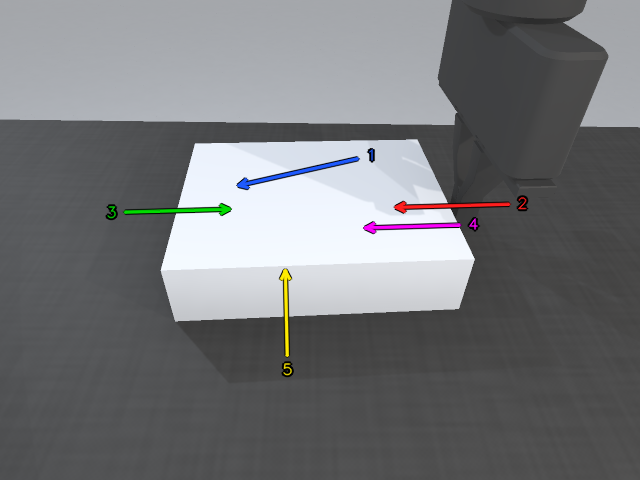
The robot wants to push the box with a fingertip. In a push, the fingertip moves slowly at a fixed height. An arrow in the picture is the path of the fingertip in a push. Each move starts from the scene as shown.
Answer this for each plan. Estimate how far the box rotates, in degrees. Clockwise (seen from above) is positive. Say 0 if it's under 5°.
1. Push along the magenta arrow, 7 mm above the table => 0
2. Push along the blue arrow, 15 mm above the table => -13
